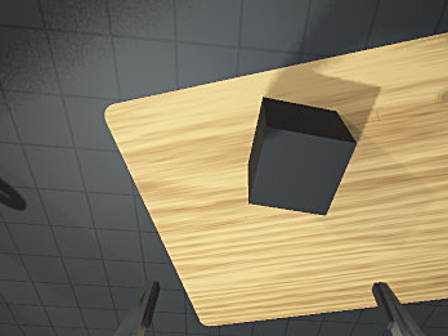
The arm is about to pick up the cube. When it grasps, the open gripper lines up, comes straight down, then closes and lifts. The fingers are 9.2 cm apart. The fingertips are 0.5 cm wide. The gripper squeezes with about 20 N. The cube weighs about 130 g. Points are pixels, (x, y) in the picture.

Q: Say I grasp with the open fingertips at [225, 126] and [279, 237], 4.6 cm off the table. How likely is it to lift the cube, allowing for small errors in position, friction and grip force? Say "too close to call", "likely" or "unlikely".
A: unlikely
